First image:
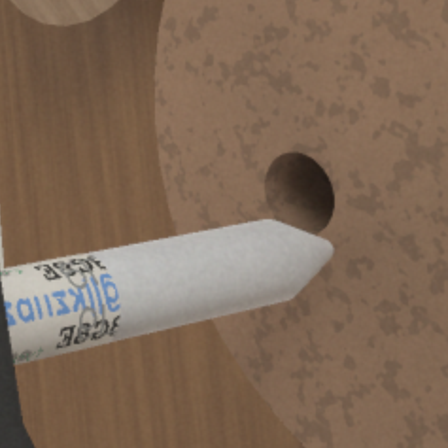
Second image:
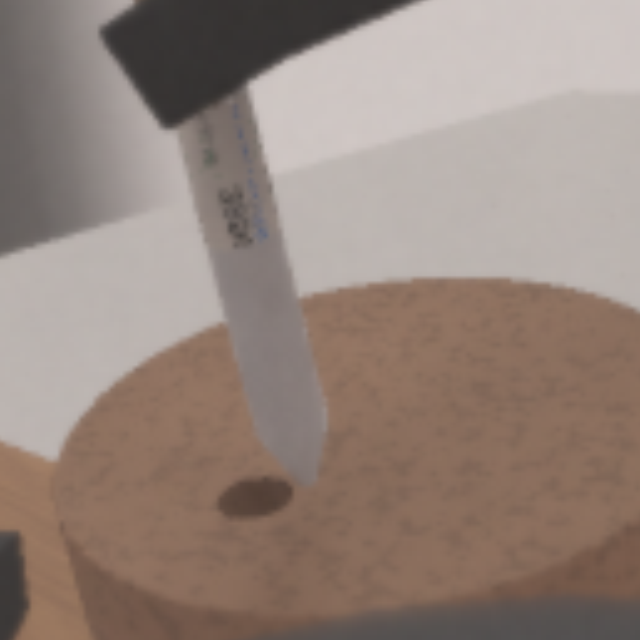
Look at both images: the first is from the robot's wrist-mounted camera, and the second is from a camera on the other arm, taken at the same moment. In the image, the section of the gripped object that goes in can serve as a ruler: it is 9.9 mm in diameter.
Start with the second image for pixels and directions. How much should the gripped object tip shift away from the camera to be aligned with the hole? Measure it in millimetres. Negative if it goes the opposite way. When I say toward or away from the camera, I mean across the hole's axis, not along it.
3.3
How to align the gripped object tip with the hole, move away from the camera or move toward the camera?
Away
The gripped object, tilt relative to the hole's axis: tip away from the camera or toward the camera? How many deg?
Toward, 2°
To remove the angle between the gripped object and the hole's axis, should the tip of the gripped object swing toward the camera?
No
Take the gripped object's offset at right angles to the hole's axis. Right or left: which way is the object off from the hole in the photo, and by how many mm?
Right, 7.5 mm
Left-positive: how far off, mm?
-7.5 mm
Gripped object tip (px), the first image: (325, 249)
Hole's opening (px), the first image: (298, 194)
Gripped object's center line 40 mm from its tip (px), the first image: (66, 304)
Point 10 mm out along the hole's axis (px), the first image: (244, 209)
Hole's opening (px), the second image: (254, 497)
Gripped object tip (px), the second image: (307, 482)
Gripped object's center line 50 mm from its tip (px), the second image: (218, 136)
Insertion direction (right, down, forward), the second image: [0.09, 0.90, 0.42]
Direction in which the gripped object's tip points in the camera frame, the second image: [0.16, 0.90, 0.41]
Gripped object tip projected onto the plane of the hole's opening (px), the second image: (310, 499)
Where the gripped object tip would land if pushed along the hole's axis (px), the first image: (339, 244)
